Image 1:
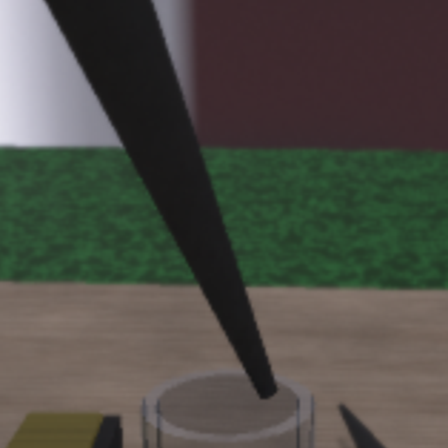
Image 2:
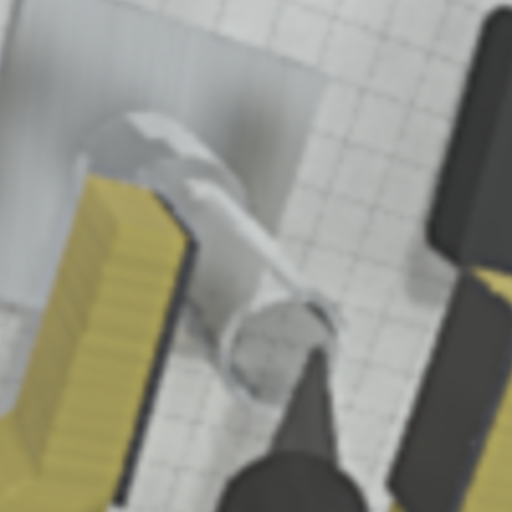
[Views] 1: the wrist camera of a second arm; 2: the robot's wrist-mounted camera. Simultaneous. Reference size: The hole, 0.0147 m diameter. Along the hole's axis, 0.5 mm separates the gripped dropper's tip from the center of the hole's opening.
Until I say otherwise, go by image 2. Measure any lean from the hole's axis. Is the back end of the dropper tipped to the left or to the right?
left
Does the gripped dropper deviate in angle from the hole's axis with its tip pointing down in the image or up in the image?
Down
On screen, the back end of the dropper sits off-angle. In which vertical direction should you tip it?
Down
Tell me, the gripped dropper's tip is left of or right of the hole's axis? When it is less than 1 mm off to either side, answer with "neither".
Right
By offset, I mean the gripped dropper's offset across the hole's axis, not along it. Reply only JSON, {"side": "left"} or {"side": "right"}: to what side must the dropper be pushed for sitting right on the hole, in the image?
{"side": "left"}
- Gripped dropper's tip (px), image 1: (268, 393)
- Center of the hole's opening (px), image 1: (228, 402)
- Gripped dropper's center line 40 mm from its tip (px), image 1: (109, 21)
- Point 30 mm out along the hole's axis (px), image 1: (222, 107)
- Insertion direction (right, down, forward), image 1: [0.00, 0.95, 0.32]
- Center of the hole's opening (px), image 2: (285, 353)
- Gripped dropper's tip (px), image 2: (318, 352)
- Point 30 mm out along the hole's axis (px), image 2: (364, 447)
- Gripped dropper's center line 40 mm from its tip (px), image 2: (300, 474)
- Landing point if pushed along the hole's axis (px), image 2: (317, 350)
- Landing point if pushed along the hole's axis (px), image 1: (268, 398)
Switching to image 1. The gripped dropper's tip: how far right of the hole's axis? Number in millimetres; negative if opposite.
4
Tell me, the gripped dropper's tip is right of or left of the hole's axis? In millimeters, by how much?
Right, 4 mm
